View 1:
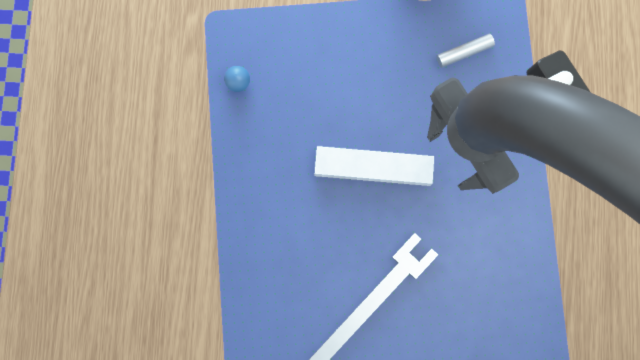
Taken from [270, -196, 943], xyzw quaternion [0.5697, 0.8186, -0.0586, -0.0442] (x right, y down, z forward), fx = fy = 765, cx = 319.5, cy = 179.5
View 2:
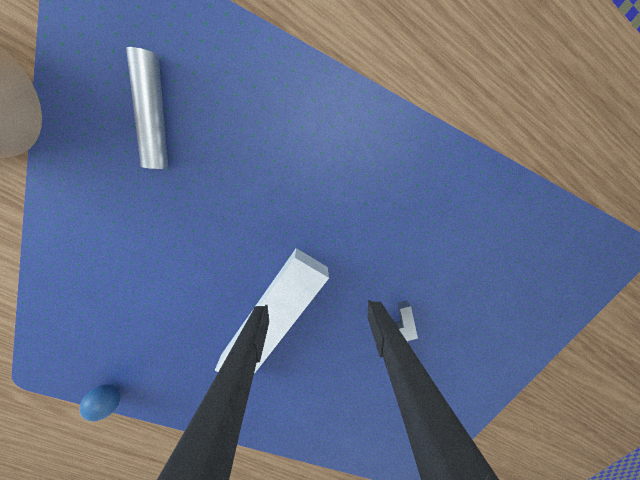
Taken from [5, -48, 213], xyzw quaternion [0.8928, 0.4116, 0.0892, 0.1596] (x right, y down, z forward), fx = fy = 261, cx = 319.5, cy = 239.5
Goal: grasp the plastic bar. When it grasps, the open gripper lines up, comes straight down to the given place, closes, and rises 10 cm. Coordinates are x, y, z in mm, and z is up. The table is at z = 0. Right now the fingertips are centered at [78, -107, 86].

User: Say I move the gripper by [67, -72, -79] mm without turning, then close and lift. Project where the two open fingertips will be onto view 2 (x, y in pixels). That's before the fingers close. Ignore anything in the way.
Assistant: [276, 345] and [334, 342]

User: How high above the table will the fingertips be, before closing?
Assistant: 7 mm

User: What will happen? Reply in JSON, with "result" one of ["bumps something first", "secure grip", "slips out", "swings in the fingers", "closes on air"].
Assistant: {"result": "bumps something first"}

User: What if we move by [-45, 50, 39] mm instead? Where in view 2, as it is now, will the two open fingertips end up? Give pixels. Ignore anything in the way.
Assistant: [263, 222] and [426, 216]

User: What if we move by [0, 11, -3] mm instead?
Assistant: [283, 299] and [382, 295]

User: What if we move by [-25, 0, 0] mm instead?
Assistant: [237, 284] and [341, 280]

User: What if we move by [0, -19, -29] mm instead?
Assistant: [255, 302] and [338, 298]

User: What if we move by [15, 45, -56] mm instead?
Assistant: [336, 247] and [412, 244]

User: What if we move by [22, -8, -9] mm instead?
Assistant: [286, 331] and [375, 328]

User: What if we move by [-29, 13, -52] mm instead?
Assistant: [264, 233] and [343, 231]

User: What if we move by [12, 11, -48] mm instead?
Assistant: [300, 275] and [376, 272]
